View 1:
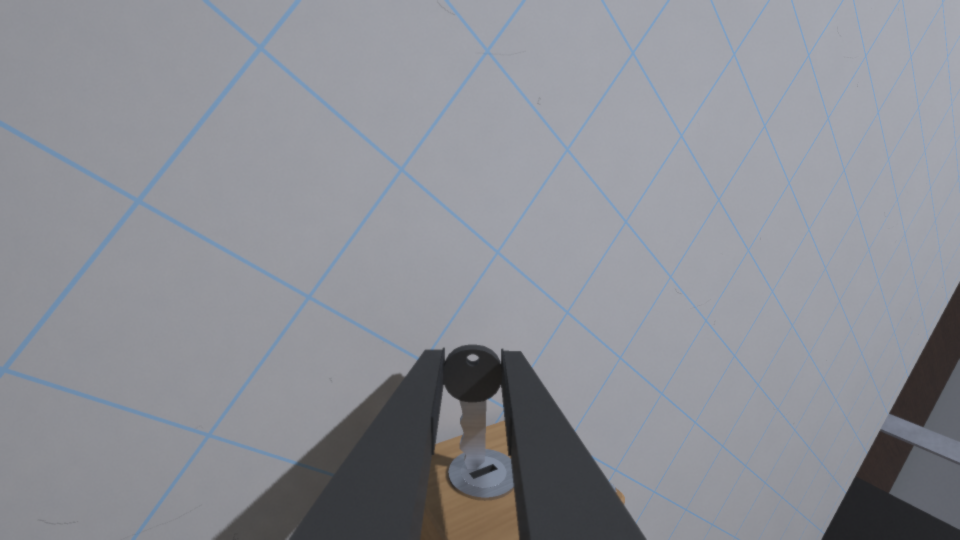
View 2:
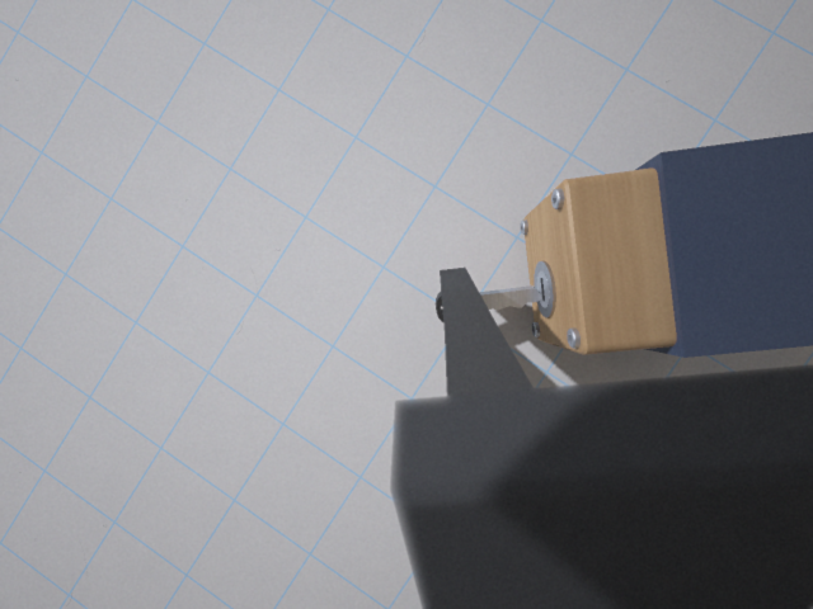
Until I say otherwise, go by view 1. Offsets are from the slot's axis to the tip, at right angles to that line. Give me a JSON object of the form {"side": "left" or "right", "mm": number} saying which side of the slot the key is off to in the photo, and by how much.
{"side": "left", "mm": 4.1}

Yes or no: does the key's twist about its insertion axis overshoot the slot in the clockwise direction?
Yes

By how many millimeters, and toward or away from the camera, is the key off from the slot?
2.0 mm away from the camera.

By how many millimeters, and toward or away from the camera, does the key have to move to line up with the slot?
2.0 mm toward the camera.

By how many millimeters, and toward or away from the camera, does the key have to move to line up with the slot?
2.0 mm toward the camera.
